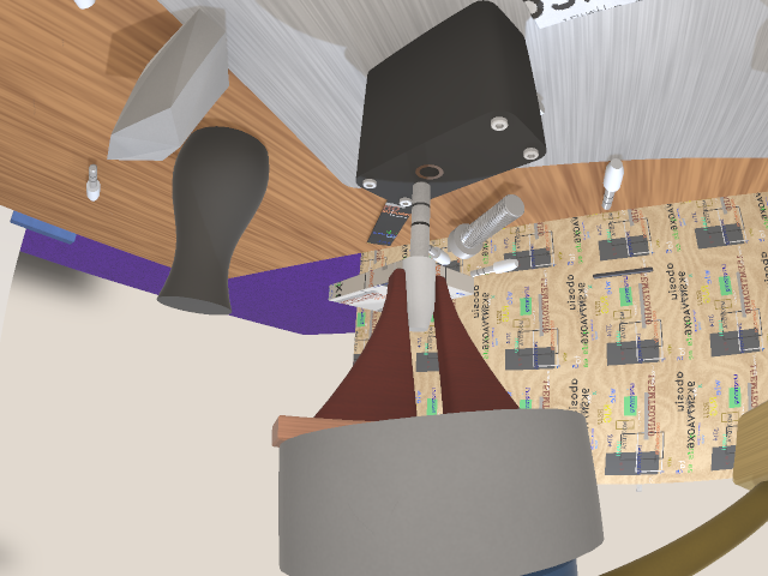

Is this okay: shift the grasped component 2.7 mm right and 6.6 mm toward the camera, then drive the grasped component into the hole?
Yes. It's already straight, so go ahead.
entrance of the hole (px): (429, 172)
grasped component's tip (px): (421, 184)
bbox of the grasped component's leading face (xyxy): [415, 181, 427, 187]
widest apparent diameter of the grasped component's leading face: 12 px
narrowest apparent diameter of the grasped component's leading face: 6 px
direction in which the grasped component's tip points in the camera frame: [0.06, -0.95, 0.29]
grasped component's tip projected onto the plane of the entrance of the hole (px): (421, 181)
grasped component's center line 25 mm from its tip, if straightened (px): (419, 248)
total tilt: 1°
